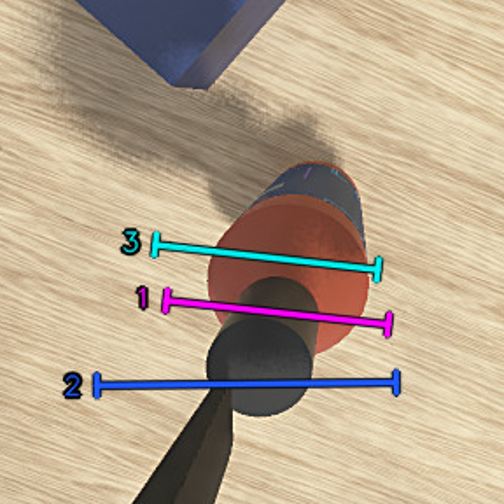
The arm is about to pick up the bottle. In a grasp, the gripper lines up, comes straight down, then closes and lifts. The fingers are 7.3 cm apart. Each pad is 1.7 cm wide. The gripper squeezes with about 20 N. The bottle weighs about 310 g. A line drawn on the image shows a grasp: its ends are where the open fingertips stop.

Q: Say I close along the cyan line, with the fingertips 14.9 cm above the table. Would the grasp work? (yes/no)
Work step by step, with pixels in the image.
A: Open fingertips: (155, 244) and (377, 269)
Way in: clear.
The fingers overlap it by 3.1 cm from their tips.
They only catch its edge, so the first finger pushes it aside.
Answer: no
